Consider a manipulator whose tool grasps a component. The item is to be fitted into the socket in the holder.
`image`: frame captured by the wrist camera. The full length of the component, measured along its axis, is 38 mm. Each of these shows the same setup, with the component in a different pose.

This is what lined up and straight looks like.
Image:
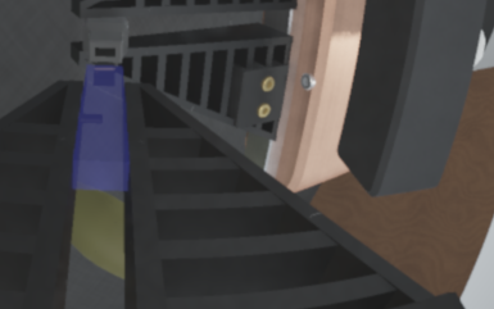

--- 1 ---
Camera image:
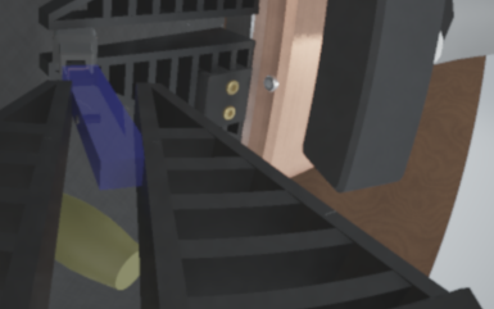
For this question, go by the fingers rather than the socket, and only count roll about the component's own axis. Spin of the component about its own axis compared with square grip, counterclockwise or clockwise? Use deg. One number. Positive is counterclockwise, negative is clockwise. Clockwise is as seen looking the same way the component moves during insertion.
0

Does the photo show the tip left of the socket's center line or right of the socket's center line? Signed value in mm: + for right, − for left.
-0.4

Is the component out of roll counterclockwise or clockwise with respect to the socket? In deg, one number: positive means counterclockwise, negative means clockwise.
0
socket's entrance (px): (76, 64)

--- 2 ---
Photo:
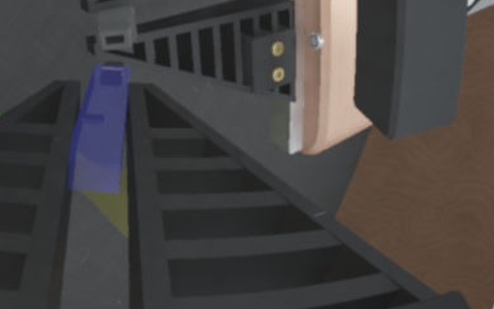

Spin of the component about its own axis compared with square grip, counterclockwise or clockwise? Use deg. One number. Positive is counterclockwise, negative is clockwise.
0

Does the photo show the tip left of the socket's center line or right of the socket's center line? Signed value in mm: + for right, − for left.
0.0

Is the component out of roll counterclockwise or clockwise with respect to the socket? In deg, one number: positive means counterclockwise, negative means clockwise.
-9
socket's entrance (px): (115, 39)

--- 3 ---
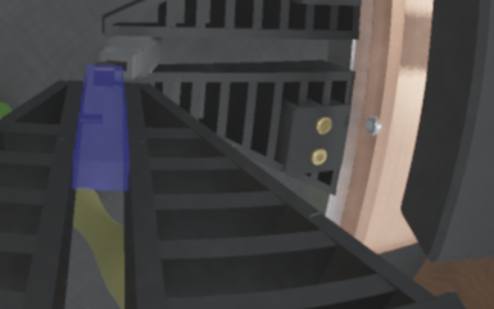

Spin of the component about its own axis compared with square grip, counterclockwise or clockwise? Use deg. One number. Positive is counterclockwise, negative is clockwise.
0

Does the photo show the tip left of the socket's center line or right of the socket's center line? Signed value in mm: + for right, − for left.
-2.1

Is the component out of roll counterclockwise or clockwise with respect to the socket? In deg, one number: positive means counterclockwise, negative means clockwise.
-1
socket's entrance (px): (116, 65)

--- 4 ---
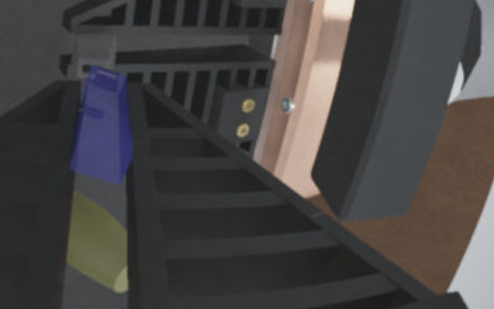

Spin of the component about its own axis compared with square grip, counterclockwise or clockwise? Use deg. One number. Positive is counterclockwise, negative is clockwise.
-17

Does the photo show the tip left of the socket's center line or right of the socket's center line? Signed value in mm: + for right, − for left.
2.7

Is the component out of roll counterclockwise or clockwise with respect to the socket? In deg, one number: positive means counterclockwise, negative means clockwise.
-13
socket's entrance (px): (92, 69)

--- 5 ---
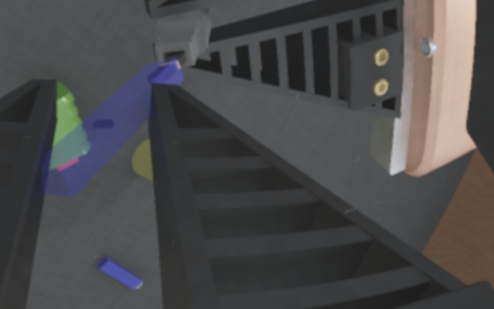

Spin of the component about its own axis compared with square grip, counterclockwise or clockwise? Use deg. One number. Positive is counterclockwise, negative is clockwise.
30

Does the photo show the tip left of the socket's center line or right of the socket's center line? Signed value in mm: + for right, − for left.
1.0

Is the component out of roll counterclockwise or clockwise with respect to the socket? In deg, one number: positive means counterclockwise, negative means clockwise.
13
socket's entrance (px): (174, 56)

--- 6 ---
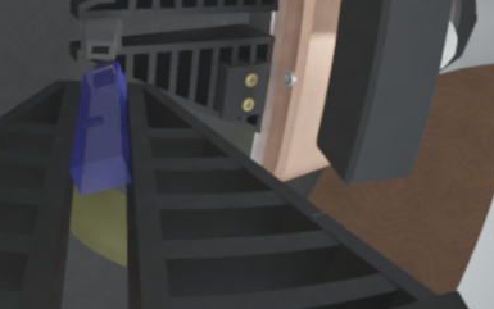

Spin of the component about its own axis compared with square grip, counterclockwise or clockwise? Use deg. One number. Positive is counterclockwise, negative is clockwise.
21

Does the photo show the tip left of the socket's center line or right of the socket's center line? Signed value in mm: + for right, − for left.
1.1

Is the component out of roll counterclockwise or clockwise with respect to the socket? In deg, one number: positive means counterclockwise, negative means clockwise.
21
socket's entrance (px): (100, 50)
